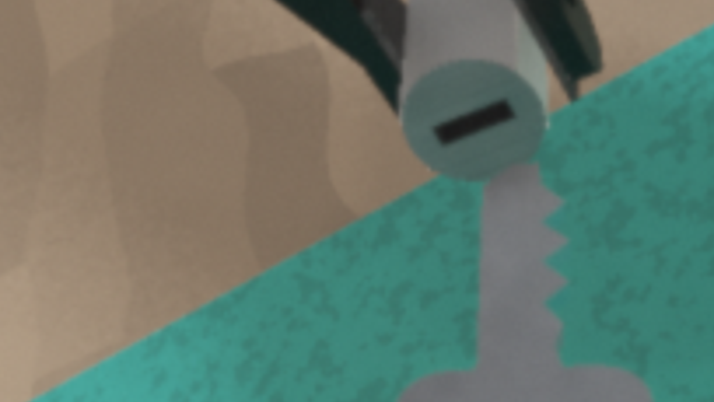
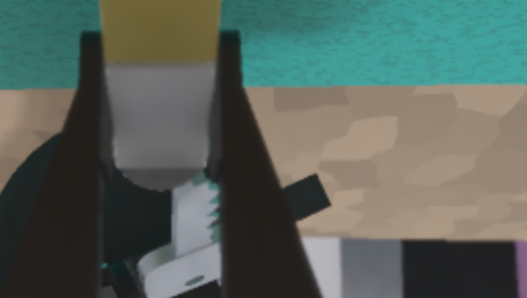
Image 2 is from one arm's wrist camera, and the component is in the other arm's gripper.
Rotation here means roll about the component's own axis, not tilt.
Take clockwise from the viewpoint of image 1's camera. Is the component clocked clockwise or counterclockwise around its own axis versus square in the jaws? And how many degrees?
3° counterclockwise
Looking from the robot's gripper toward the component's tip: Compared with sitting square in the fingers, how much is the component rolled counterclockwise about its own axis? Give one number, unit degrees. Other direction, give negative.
3
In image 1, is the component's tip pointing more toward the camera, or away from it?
Away
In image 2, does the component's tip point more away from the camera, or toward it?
Toward
